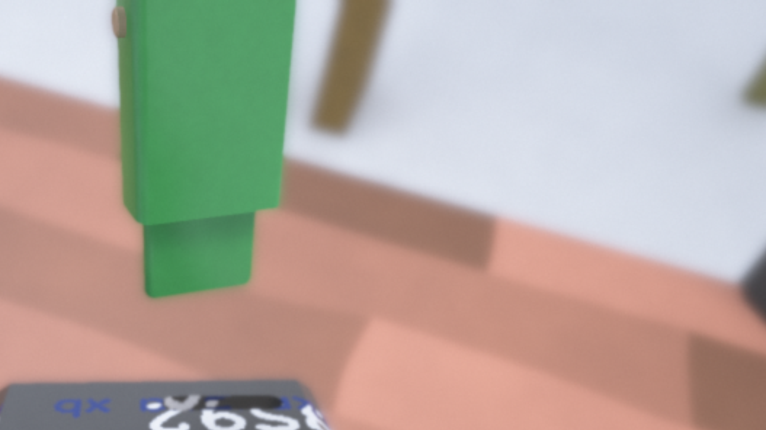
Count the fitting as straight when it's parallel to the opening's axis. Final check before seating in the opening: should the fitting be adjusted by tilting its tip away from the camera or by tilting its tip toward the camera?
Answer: It should be adjusted by tilting its tip 9° toward the camera.

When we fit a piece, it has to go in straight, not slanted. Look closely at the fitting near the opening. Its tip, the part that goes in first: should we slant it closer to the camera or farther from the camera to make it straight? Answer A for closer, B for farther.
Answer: A

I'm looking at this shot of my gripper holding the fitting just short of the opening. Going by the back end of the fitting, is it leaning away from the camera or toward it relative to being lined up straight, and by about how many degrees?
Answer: Toward the camera, 9°

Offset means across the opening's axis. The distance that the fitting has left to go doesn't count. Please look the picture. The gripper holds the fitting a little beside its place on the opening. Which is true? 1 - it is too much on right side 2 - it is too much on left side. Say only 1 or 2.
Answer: 2

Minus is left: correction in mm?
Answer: 2.4 mm

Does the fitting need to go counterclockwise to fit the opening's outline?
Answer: No

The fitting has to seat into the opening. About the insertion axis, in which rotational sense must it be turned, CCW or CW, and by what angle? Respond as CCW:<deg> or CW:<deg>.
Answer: CW:16
